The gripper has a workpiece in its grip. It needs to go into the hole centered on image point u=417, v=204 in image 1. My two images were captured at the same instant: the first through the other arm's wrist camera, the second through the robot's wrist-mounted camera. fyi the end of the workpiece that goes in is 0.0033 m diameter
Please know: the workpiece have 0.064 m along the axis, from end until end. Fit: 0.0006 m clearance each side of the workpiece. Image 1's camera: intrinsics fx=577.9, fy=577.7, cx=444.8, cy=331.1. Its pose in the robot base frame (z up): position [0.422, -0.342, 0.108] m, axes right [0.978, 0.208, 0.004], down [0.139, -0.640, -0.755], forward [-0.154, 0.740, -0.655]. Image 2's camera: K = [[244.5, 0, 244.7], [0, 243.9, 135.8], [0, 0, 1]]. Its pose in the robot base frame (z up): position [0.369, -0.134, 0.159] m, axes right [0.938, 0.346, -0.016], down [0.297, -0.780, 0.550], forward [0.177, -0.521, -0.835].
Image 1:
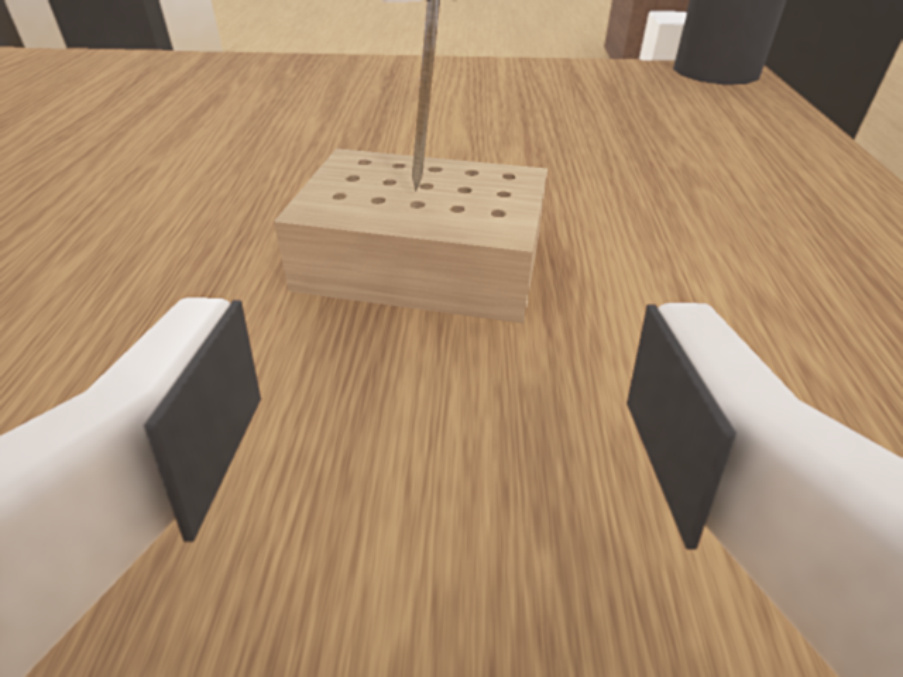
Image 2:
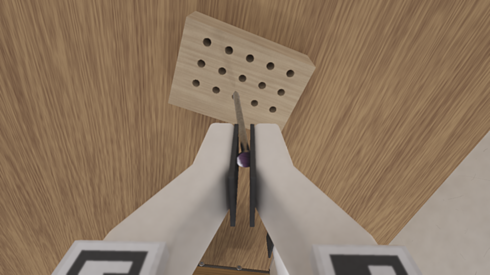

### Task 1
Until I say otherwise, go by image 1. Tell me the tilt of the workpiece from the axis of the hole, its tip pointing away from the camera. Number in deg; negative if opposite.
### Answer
-1
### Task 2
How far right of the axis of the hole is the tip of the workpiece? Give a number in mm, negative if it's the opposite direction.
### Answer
0
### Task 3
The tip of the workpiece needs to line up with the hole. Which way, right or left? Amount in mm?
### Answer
0 mm
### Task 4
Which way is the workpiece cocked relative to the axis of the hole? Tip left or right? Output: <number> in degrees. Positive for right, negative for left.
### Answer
-7
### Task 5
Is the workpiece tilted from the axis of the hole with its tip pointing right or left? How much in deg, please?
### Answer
Left, 7 degrees
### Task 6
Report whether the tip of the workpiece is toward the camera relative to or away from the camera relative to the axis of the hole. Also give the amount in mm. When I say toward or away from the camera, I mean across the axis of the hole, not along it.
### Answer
Away, 5 mm
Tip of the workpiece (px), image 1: [415, 191]
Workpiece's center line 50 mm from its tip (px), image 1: [433, 4]
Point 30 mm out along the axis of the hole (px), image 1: [414, 101]
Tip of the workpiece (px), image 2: [235, 91]
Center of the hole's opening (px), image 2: [235, 96]
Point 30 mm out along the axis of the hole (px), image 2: [232, 122]
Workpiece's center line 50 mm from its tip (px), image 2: [243, 138]
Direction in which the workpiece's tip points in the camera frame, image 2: [-0.10, -0.55, 0.83]
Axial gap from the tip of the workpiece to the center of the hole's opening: 2 mm
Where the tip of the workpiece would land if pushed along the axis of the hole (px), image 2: [235, 89]
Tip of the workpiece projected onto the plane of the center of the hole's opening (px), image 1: [415, 197]
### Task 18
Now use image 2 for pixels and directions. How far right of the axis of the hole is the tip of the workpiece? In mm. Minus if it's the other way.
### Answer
-1
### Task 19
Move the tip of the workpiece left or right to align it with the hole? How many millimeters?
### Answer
Right, 1 mm
